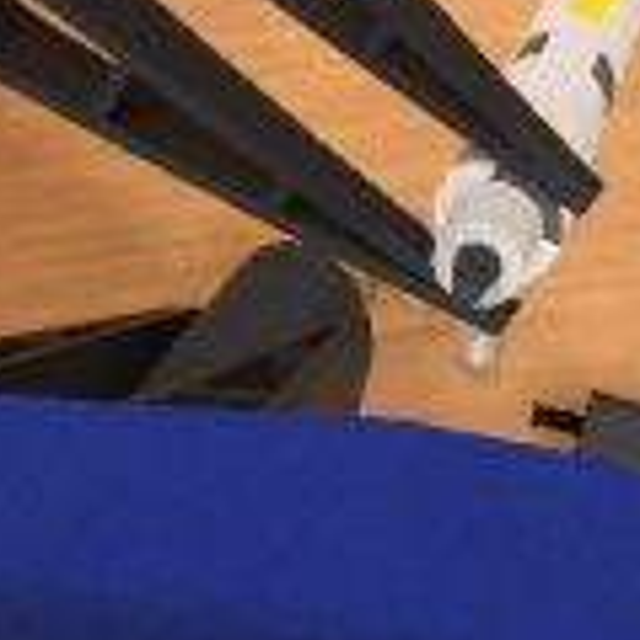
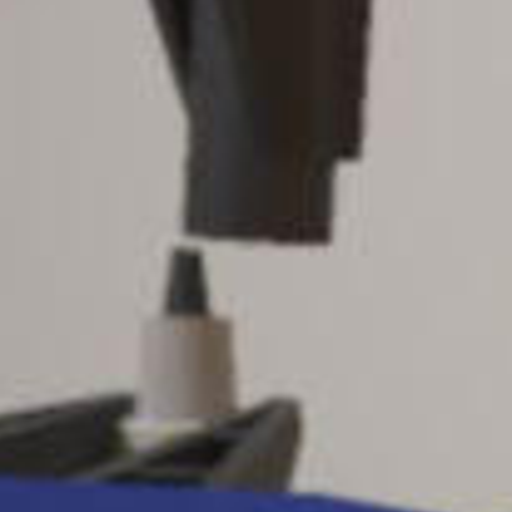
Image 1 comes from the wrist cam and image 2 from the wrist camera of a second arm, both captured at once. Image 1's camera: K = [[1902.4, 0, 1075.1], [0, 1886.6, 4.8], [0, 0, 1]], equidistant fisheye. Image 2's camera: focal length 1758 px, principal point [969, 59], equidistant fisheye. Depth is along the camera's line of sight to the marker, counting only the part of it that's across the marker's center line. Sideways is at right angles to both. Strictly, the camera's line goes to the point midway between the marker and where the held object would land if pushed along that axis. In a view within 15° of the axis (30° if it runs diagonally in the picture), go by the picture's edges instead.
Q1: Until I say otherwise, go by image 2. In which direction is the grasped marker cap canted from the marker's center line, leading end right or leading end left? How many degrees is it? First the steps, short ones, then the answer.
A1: Leading end at [256, 240]
10 mm back along its center line: [262, 137]
If it were straight, that would be at [258, 137]
The difference has a component of 3.6 px right
At about 10.17 px/mm, that's 3.6 / 10.17 = 0.4 mm
Its rear end leans asin(0.4 / 10) = 2° that way, so its leading end points left
So: 2° left
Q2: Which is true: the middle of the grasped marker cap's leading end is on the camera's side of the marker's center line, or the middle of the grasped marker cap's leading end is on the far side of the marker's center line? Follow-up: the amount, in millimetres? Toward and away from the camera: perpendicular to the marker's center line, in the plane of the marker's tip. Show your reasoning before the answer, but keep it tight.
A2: Image 2: leading end at [256, 240], marker at [187, 247]
Image 1: leading end at [299, 304], marker at [465, 292]
Let g be the gap along the axis, d the offset away from image 2's camera, and s the offset to the right in image 2
s ≈ 7.2 mm
In image 2 it looks 0.8 mm out along the axis: 1.0 g - 0.01 d = 0.8
In image 1 it looks -15.6 mm across the axis (right is positive): 0.99 d + 0.14 s = -15.6
Solving: g = 0.6 mm, d = -16.8 mm
So: 16.8 mm to the camera's side
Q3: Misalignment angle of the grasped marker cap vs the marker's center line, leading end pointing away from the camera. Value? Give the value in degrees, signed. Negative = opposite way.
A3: 3
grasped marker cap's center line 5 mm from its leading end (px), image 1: [284, 325]
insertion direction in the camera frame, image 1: [-0.11, -0.27, 0.96]
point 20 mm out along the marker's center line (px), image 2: [192, 58]
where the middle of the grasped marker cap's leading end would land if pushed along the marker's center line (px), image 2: [256, 247]
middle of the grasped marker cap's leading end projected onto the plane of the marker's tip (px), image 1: [300, 302]
